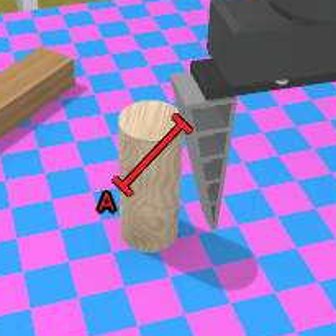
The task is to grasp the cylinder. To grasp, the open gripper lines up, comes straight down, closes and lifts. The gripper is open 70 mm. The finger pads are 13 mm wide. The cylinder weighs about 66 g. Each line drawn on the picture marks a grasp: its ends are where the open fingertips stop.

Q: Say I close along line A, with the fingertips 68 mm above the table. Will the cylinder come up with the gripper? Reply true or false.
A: true
